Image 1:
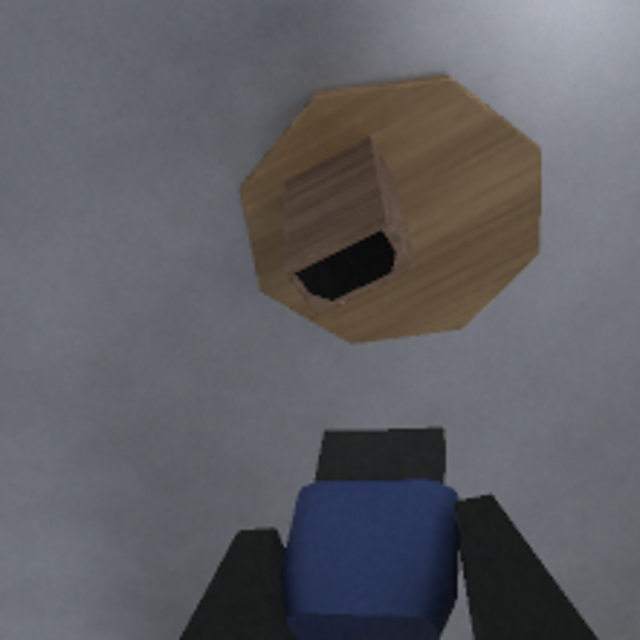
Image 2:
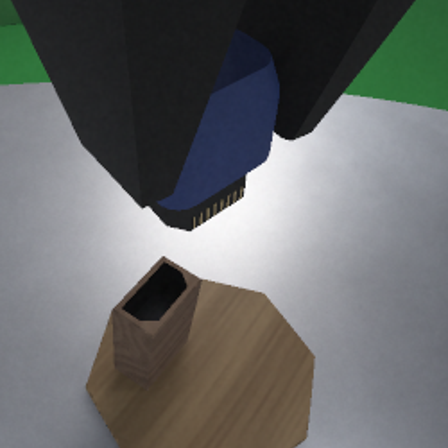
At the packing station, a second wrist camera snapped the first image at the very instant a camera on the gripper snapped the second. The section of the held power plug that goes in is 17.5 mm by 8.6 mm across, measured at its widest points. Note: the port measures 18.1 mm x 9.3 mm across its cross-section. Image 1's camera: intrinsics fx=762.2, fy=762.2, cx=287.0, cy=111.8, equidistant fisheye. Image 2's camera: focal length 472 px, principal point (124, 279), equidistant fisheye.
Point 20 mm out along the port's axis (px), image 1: (357, 340)

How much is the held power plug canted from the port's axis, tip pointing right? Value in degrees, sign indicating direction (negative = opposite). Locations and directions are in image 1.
10

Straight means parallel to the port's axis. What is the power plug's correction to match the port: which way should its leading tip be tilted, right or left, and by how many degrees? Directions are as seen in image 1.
Left, 10 degrees
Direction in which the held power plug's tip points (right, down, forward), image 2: [0.13, 0.44, 0.89]
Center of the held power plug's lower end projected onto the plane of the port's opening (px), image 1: (368, 295)
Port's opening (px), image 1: (350, 269)

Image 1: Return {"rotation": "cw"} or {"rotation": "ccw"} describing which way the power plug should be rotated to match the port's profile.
{"rotation": "ccw"}

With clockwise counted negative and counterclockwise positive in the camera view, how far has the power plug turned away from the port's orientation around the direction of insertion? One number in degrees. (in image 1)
-19°
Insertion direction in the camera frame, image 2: [0.00, 0.57, 0.82]

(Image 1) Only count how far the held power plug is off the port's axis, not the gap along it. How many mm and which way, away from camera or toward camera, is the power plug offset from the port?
6.5 mm away from the camera.
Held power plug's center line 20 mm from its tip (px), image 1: (372, 561)
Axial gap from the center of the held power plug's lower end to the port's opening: 37.8 mm

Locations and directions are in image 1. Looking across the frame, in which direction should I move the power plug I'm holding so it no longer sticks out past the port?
To the left.
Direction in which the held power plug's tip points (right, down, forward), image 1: [0.18, -0.47, 0.87]
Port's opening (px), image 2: (158, 293)
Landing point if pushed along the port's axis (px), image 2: (181, 308)
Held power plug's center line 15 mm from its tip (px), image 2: (203, 142)
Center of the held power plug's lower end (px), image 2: (202, 199)
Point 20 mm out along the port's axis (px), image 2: (164, 242)
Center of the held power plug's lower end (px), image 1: (387, 446)

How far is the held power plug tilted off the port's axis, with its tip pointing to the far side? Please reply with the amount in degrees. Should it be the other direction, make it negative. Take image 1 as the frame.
-4
